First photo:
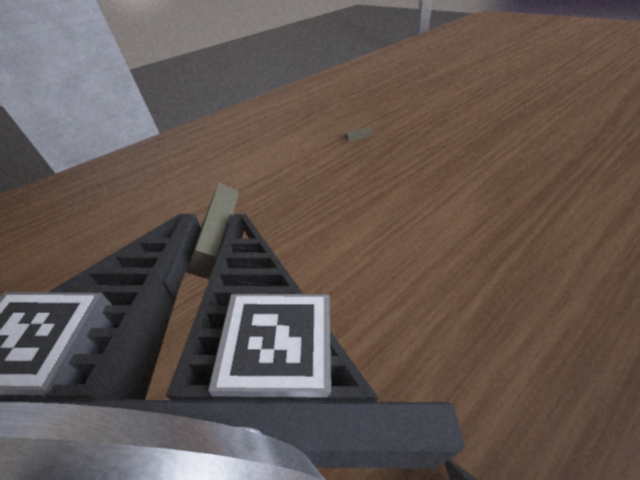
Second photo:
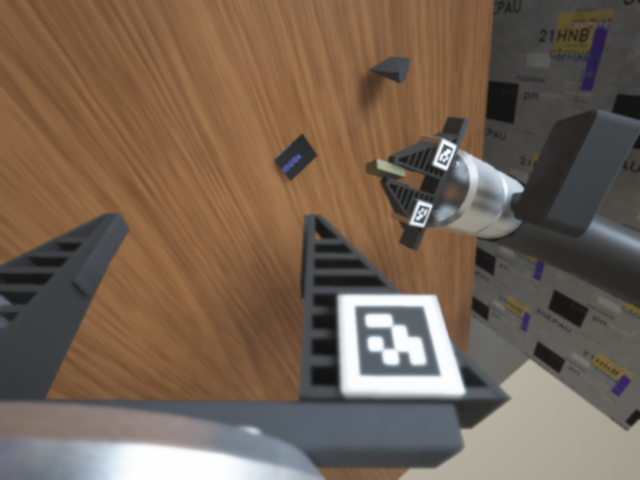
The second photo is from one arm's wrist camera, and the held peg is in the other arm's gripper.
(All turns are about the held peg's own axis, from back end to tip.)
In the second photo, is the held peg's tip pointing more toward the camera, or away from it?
Toward

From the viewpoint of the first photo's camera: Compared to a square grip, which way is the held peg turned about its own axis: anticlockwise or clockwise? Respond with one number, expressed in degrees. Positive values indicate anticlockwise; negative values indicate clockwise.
-30

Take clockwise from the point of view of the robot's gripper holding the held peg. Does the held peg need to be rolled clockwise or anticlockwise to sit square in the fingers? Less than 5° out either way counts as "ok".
Anticlockwise
